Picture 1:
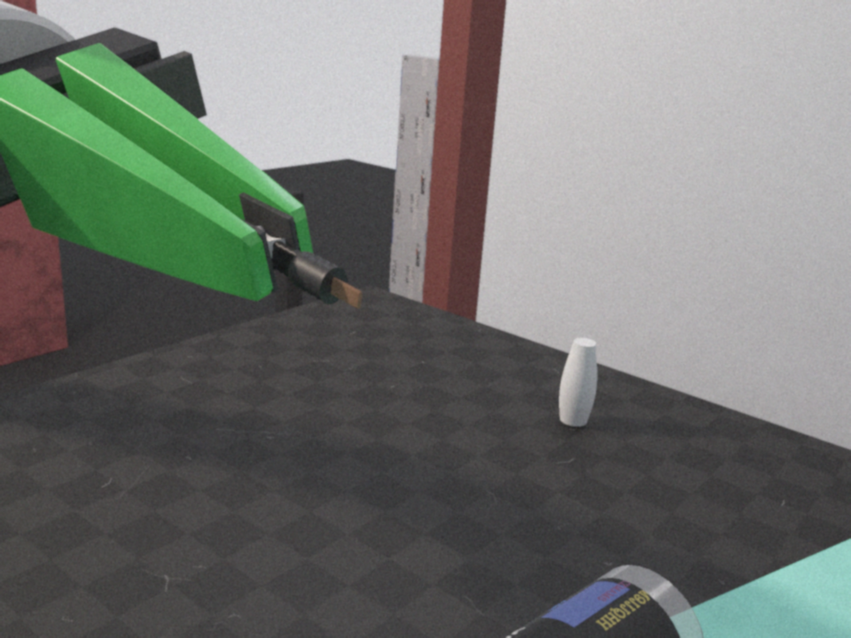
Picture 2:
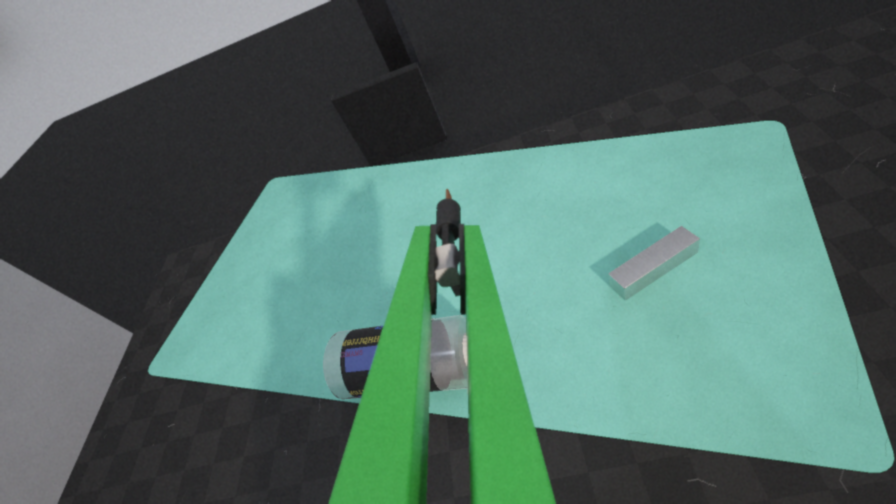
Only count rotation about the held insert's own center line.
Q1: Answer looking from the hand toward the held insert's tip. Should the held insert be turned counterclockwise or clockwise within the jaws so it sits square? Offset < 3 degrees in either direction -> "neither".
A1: Clockwise
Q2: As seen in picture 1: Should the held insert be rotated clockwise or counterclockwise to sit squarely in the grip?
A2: Counterclockwise
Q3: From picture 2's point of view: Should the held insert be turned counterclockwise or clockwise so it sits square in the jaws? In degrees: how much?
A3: Clockwise, 18 degrees
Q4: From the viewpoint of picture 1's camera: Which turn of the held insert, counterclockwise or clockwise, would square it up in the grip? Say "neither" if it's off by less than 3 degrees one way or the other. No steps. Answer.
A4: Counterclockwise
